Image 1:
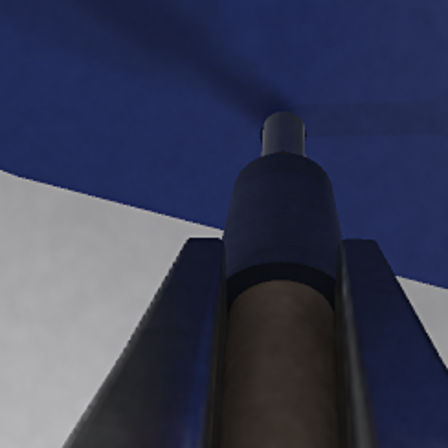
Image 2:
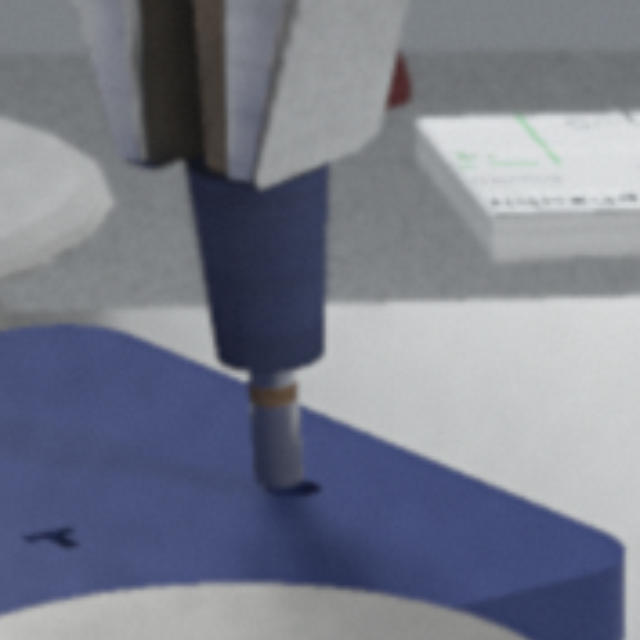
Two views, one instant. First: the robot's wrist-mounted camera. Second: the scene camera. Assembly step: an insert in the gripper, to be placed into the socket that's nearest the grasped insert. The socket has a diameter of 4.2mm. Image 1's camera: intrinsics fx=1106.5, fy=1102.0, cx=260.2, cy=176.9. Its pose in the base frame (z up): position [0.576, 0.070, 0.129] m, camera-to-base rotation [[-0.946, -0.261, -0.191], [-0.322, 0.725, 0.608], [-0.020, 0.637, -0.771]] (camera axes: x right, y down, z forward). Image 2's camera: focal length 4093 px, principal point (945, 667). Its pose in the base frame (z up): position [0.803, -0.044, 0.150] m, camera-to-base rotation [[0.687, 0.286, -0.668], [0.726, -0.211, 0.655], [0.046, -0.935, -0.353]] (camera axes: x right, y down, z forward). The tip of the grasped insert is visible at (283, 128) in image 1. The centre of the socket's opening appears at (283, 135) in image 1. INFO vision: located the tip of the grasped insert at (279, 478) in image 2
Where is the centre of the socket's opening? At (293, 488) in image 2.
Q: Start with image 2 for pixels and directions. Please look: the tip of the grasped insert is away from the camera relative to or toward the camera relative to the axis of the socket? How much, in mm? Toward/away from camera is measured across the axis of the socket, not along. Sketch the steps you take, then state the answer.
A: Image 2: tip at (279, 478), socket at (293, 488)
Image 1: tip at (283, 128), socket at (283, 135)
Let g be the gap along the axis, d the offset away from image 2's camera, and s the offset to the right in image 2
s ≈ -1.1 mm
In image 2 it looks 0.7 mm out along the axis: 0.95 g + 0.31 d = 0.7
In image 1 it looks 0.1 mm across the axis (right is positive): 0.59 d - 0.81 s = 0.1
Solving: g = 1.2 mm, d = -1.3 mm
Answer: toward, 1.3 mm
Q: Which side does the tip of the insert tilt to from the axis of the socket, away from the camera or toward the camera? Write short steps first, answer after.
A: Tip at (279, 478)
20 mm back along its center line: (261, 229)
If it were straight, that would be at (276, 223)
The difference has a component of 5.4 px toward the camera
At about 3.45 px/mm, that's 5.4 / 3.45 = 1.6 mm
Its tail end leans asin(1.6 / 20) = 5° that way, so its tip points away from the camera
Answer: away
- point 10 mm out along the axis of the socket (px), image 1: (282, 208)
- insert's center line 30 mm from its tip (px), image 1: (280, 367)
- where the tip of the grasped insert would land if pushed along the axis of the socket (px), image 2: (279, 493)
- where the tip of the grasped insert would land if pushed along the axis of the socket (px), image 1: (283, 120)
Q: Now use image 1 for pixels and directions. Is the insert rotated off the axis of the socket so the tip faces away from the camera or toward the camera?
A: away
